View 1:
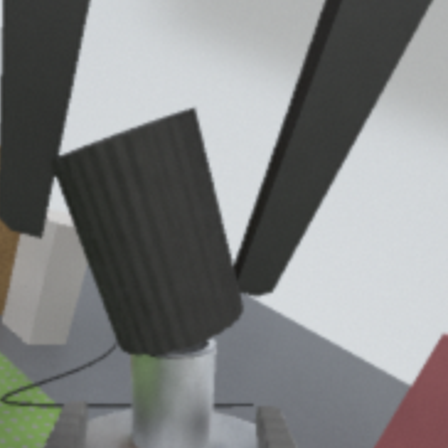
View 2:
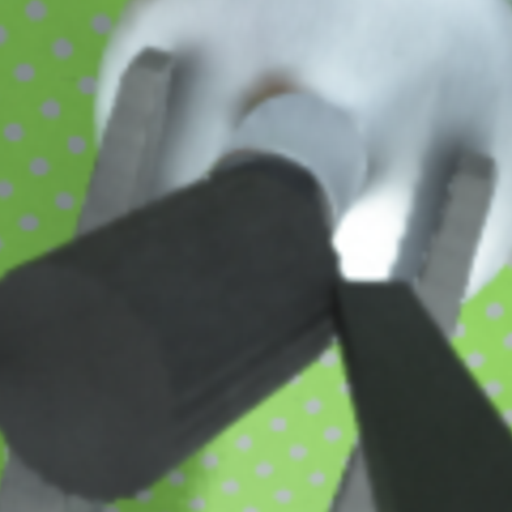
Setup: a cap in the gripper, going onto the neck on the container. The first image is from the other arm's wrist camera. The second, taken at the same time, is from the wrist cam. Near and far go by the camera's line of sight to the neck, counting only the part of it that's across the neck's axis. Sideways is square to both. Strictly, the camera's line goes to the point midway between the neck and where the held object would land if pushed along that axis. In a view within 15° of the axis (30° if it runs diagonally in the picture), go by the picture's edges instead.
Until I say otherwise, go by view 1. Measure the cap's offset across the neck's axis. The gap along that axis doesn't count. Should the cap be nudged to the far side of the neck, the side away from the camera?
Yes
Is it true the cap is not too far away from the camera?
Yes
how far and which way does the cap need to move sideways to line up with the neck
1.0 mm left
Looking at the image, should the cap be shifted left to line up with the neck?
Yes
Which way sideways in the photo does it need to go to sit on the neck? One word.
left
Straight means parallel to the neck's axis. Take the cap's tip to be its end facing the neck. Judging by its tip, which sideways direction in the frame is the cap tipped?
Right
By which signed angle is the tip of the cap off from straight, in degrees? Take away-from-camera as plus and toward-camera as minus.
+3°
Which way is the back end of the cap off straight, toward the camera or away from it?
Toward the camera, by 3°.
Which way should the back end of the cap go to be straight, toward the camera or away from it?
Away from the camera, by 3°.
